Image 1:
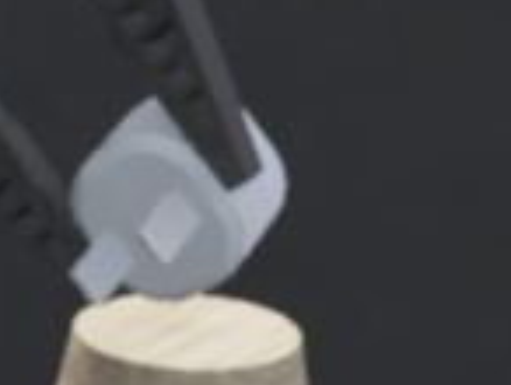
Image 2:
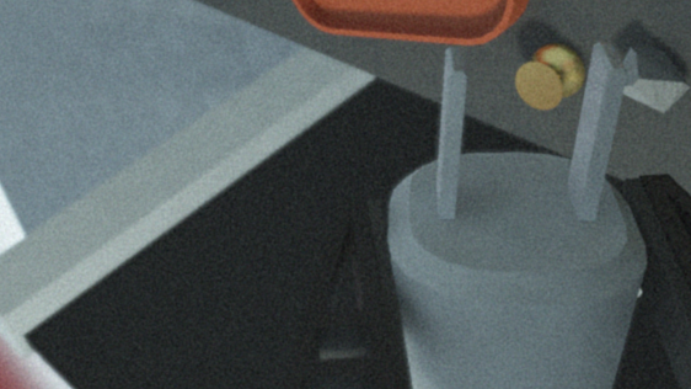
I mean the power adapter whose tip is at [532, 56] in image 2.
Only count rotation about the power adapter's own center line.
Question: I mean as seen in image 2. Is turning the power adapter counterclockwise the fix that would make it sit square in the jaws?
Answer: Yes
